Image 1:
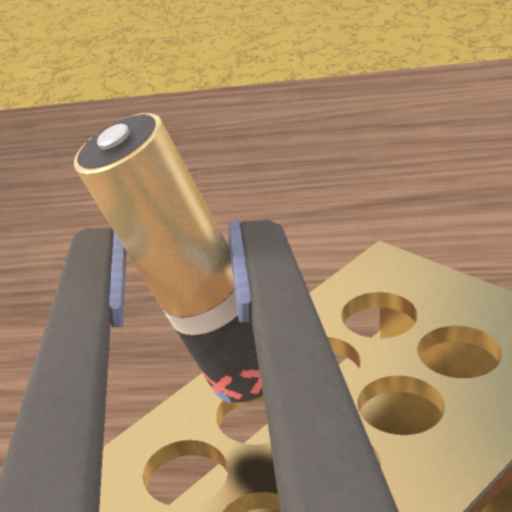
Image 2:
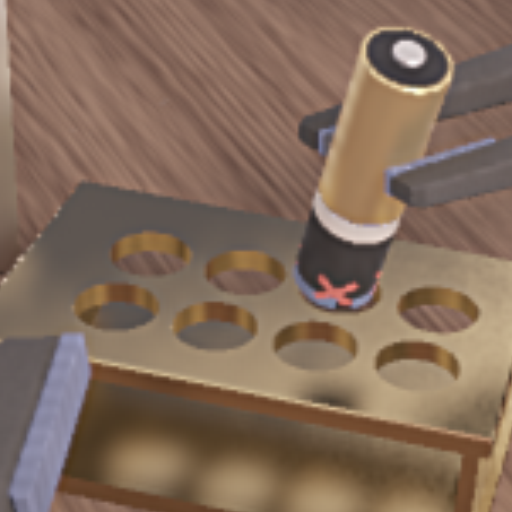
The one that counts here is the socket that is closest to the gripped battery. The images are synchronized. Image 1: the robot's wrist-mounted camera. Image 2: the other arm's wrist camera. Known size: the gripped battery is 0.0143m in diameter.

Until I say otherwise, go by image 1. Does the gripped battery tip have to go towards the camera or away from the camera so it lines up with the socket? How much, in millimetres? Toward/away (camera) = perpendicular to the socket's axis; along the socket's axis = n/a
away, 2.9 mm
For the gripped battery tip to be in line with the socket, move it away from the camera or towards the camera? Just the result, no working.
away
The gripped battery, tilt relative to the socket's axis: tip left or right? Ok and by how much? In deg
right, 17°
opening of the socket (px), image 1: [256, 413]
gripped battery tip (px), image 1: [250, 372]
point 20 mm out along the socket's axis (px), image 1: [244, 330]
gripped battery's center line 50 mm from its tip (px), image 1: [115, 140]
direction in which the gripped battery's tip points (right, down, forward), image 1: [0.46, 0.74, 0.49]
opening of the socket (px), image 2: [315, 345]
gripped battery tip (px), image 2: [334, 278]
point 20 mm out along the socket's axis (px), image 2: [321, 248]
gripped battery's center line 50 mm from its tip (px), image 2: [407, 57]
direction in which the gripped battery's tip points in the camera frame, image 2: [-0.25, 0.62, 0.74]
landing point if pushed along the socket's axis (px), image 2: [329, 341]
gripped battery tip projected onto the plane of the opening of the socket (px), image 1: [257, 425]
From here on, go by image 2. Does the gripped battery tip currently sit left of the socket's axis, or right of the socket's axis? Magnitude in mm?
right, 2.4 mm
